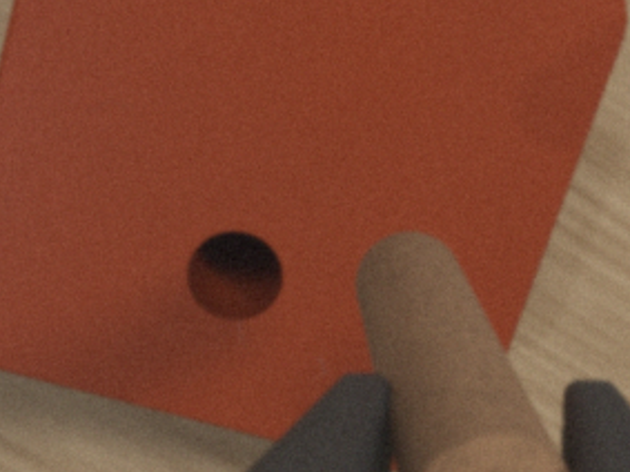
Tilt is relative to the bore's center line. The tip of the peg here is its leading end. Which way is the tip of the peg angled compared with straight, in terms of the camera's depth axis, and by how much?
Away from the camera, 6°
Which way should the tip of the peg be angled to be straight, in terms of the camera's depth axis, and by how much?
Toward the camera, 6°
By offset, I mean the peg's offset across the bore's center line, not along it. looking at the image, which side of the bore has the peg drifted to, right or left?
right
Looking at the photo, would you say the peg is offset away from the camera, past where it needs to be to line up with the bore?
No
